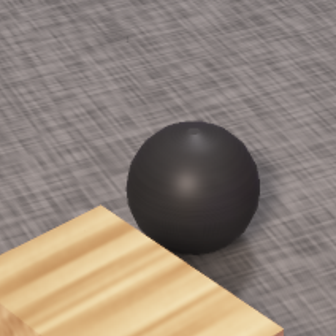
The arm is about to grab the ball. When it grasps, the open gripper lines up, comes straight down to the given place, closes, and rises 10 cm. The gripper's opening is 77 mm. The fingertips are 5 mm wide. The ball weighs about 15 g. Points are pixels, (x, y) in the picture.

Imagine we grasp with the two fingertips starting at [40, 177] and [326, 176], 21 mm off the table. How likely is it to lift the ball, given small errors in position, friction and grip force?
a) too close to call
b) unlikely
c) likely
c
